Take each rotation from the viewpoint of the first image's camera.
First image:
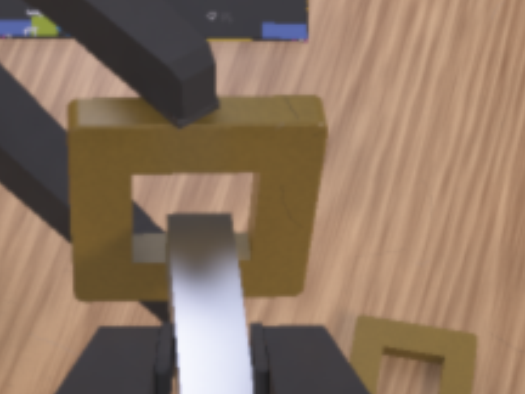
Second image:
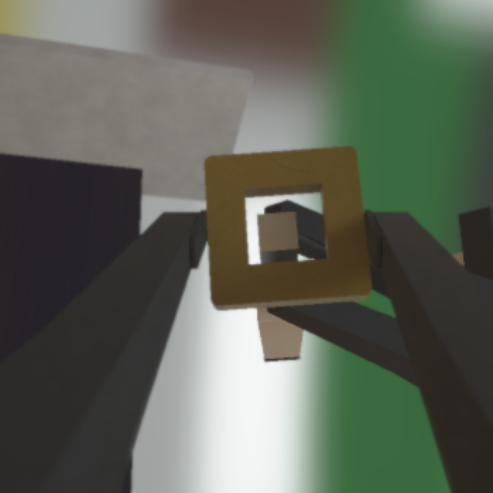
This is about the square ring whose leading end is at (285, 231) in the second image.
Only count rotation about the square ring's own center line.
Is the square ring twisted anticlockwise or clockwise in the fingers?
Clockwise
